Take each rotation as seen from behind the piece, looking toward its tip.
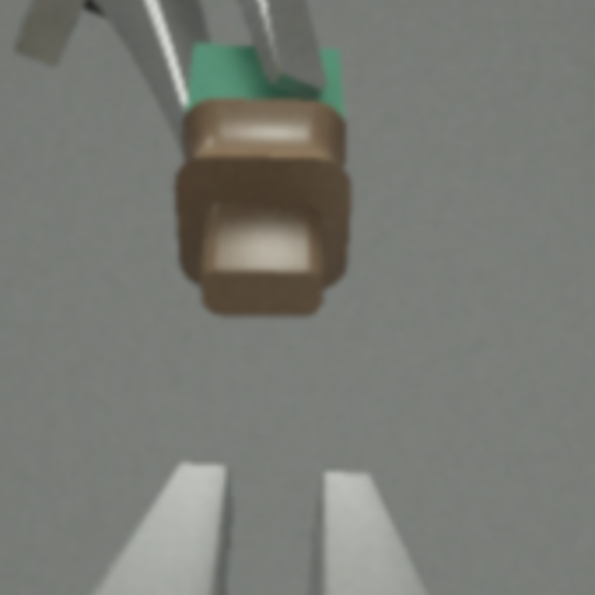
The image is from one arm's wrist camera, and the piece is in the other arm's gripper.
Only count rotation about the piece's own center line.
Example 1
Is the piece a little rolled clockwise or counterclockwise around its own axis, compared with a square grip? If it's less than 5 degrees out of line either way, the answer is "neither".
Clockwise
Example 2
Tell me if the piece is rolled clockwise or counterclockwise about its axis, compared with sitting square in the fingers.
Clockwise
